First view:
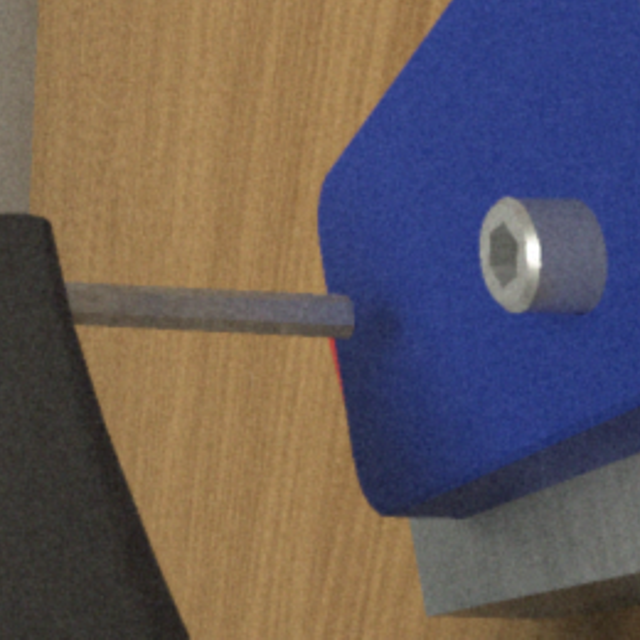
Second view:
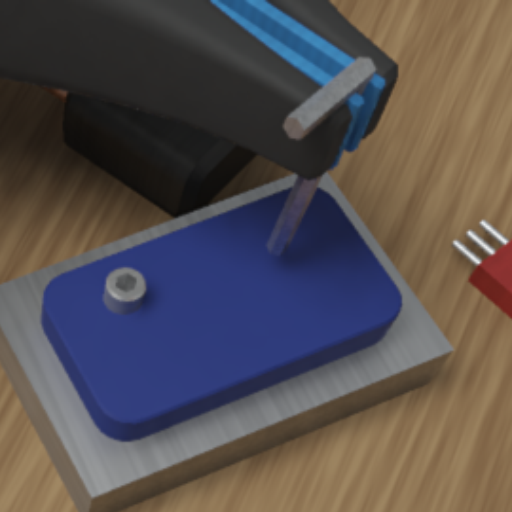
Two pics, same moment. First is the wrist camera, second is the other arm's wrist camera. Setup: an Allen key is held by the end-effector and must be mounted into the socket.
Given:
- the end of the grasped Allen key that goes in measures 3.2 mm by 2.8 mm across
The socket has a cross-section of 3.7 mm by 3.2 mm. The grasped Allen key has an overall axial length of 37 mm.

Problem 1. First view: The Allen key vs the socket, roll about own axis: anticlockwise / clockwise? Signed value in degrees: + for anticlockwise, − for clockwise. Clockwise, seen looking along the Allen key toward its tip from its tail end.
+20

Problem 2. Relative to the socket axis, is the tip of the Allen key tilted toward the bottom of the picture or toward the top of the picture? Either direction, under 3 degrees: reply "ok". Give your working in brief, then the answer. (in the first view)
Tip at [350, 317]
10 mm back along its center line: [216, 310]
If it were straight, that would be at [216, 314]
The difference has a component of 3.9 px toward the top of the picture
At about 13.63 px/mm, that's 3.9 / 13.63 = 0.3 mm
Its tail end leans asin(0.3 / 10) = 2° that way, so its tip points toward the bottom of the picture
Answer: ok

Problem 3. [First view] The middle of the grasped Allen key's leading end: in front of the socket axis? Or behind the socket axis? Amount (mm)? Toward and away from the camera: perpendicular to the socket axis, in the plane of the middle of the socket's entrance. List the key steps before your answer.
The first view: tip at [350, 317], socket at [503, 254]
The second view: tip at [276, 248], socket at [126, 282]
Let g be the gap along the axis, d the offset away from the first view's camera, and s the offset downward in the first view
s ≈ 4.1 mm
In the first view it looks 10.5 mm out along the axis: 0.9 g + 0.43 d - 0.01 s = 10.5
In the second view it looks 21.7 mm across the axis (right is positive): 0.95 d - 0.31 s = 21.7
Solving: g = 0.2 mm, d = 24.2 mm
Answer: 24.2 mm behind
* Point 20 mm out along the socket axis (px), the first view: [138, 247]
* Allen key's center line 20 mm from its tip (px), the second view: [318, 158]
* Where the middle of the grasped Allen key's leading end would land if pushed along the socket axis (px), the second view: [275, 249]
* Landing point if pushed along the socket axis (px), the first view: [353, 317]

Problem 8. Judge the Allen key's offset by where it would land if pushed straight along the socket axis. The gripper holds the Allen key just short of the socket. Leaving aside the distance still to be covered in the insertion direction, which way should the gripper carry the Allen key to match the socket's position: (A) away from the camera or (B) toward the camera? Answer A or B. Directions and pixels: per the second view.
B

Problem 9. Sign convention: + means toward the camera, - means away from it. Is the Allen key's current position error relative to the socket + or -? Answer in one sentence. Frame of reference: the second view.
The error is -.

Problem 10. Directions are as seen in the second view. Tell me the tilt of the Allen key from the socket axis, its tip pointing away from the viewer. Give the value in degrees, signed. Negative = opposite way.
+1
